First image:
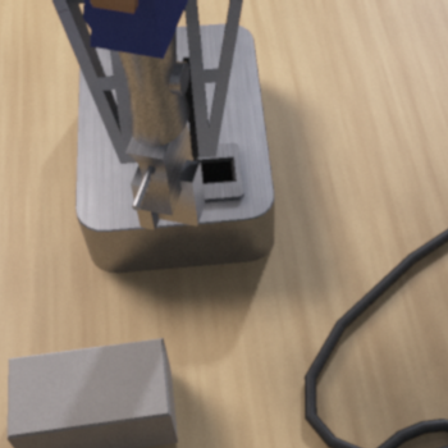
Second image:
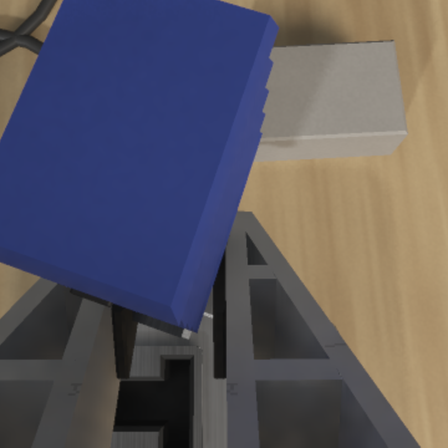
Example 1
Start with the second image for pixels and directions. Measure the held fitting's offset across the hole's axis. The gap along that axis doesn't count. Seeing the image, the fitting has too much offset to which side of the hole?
The right
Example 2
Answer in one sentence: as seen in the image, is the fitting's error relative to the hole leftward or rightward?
Its error is rightward.
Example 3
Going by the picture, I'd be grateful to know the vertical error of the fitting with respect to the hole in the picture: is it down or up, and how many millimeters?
Up, 22.5 mm
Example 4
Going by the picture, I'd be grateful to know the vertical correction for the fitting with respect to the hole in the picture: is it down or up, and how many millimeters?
Down, 22.5 mm
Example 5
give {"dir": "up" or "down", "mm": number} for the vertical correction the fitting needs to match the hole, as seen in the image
{"dir": "down", "mm": 22.5}
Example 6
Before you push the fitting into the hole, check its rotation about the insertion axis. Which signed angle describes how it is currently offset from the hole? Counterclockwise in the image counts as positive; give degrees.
-19°
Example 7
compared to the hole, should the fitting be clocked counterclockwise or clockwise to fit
counterclockwise
